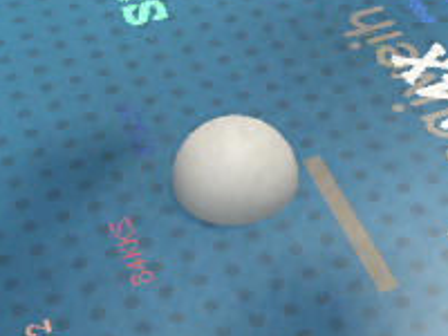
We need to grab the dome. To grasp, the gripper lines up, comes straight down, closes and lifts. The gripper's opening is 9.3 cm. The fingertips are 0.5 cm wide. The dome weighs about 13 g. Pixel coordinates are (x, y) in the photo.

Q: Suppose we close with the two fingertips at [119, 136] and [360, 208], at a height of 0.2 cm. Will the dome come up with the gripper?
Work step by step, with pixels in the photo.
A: Way in: clear.
The fingers overlap it by 2.0 cm from their tips.
Width at the pads: 4.3 cm
Once gripped, the pads press on it about 5° from head-on.
Weight: about 13 g
Center of mass: [234, 161], 0.1 cm horizontally from the middle of where it's gripped
The pads can hold that.
Answer: Yes.
